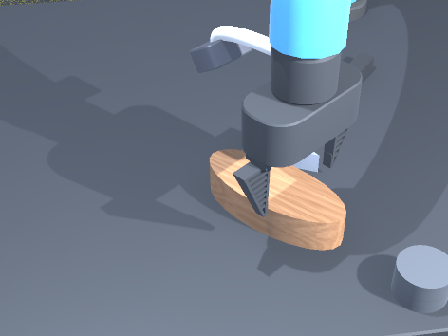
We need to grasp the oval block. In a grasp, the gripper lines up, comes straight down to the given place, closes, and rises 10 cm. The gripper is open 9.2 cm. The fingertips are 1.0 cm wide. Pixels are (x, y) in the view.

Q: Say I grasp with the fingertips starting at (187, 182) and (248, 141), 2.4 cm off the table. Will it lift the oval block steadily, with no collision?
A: No
